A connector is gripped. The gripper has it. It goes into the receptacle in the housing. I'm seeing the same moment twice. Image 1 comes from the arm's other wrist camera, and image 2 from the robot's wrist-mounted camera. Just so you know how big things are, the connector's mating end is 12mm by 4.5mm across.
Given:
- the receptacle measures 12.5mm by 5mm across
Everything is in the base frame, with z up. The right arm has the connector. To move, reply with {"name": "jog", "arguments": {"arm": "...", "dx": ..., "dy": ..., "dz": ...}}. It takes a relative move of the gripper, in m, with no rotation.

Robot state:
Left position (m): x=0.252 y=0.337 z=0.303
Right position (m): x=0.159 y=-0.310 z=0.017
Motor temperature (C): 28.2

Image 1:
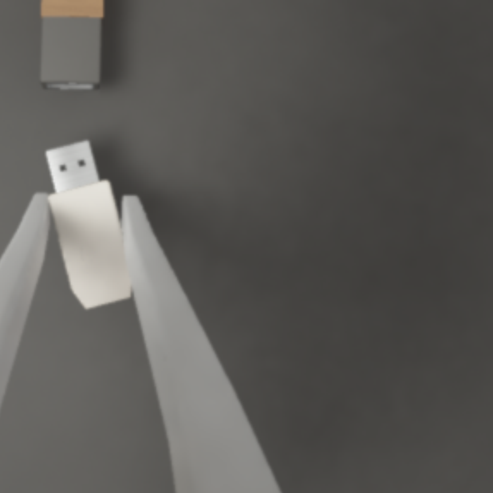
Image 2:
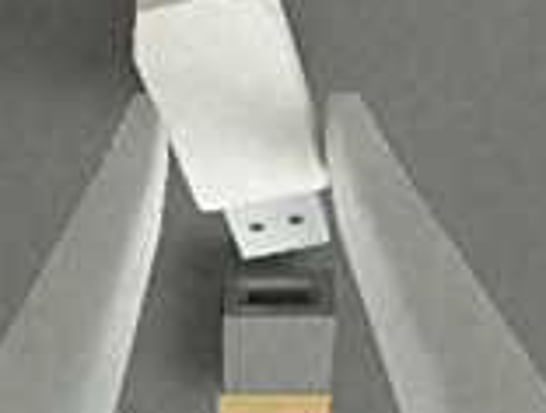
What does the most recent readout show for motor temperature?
28.2 C
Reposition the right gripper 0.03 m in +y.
{"name": "jog", "arguments": {"arm": "right", "dx": 0.000, "dy": 0.030, "dz": 0.000}}
